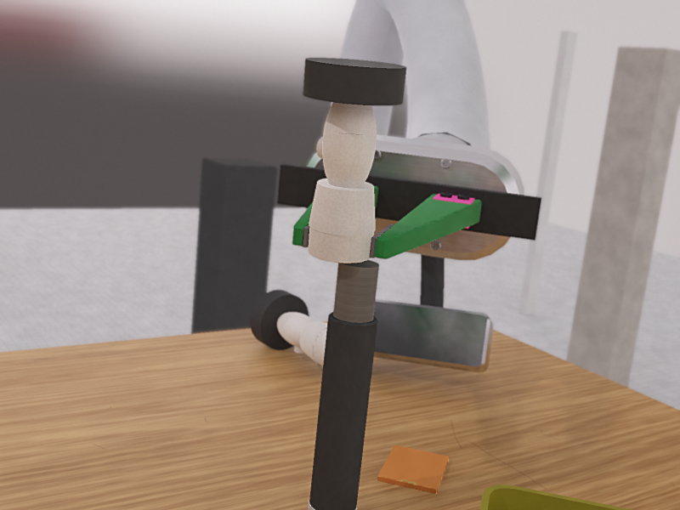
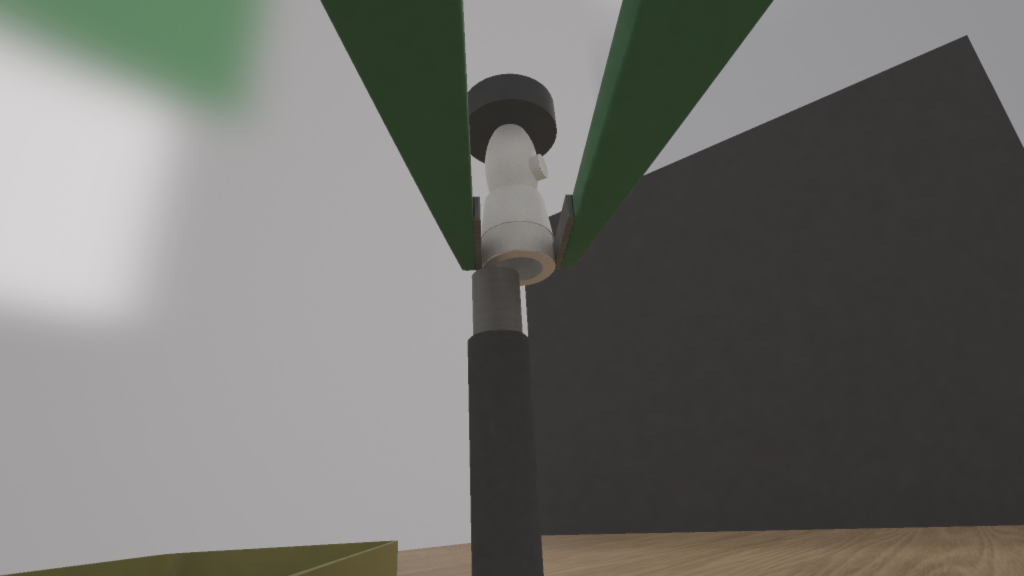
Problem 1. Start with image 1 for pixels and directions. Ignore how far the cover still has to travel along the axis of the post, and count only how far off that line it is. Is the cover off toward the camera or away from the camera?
away from the camera
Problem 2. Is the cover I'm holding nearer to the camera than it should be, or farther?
It's farther than it should be.
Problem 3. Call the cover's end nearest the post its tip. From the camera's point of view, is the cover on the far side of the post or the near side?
The far side
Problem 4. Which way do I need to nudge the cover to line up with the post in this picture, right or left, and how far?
Right, 6.9 mm
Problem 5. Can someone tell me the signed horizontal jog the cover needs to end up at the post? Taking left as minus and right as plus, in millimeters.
+6.9 mm
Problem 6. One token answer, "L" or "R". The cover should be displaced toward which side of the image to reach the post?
R
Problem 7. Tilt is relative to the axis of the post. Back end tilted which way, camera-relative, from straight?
Toward the camera.
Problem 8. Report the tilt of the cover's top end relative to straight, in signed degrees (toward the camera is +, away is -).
+5°
